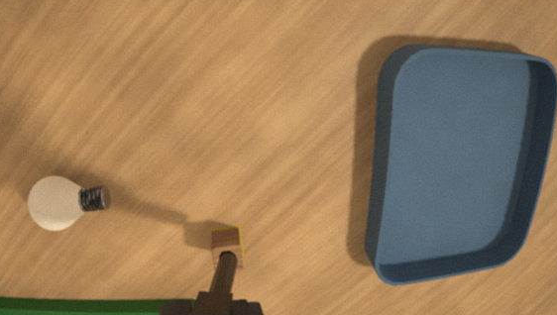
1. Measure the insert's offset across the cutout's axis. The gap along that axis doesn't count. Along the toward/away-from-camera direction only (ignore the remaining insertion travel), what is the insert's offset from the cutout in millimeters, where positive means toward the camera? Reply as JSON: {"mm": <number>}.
{"mm": 6}

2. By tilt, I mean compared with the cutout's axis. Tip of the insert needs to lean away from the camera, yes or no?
No

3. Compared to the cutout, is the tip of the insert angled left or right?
Right.
